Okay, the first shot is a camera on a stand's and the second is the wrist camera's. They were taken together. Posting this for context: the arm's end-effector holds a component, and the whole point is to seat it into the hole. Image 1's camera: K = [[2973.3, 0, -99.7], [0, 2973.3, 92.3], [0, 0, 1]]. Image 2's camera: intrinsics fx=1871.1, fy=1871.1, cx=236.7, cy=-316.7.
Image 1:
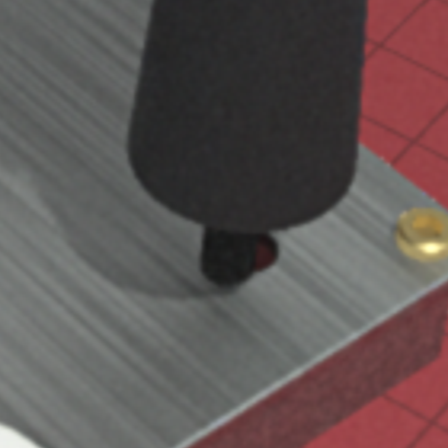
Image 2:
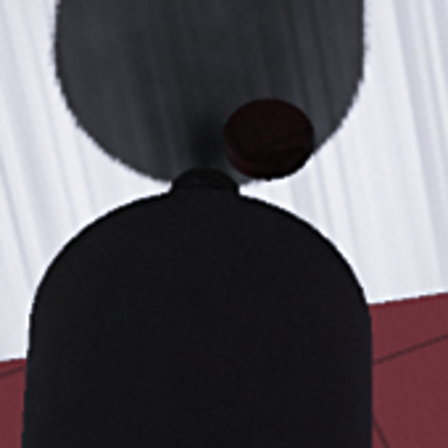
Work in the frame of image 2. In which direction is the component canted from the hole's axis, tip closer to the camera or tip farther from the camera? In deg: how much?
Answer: 0 degrees
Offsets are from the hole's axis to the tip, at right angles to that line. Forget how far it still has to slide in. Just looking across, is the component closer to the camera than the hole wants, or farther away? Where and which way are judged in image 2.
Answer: farther away
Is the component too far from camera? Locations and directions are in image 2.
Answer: Yes
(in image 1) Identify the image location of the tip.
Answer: (226, 268)
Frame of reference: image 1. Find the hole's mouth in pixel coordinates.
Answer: (245, 248)
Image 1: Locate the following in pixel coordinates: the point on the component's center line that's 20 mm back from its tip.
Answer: (243, 132)
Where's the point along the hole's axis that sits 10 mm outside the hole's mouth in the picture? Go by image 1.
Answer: (254, 182)
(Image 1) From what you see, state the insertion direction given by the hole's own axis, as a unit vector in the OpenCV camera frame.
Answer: [-0.01, 0.73, 0.68]
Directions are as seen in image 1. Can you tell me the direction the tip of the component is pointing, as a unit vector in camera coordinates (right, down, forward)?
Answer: [-0.01, 0.73, 0.68]
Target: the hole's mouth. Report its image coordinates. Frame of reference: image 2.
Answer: (268, 140)
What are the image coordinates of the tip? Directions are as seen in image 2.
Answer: (204, 198)
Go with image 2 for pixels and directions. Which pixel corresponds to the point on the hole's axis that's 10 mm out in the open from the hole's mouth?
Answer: (270, 212)
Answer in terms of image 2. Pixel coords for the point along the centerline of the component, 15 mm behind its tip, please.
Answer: (200, 318)
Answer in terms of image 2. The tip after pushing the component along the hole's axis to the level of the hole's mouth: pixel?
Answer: (205, 179)
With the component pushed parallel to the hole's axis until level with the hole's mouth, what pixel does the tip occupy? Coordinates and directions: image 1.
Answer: (224, 285)
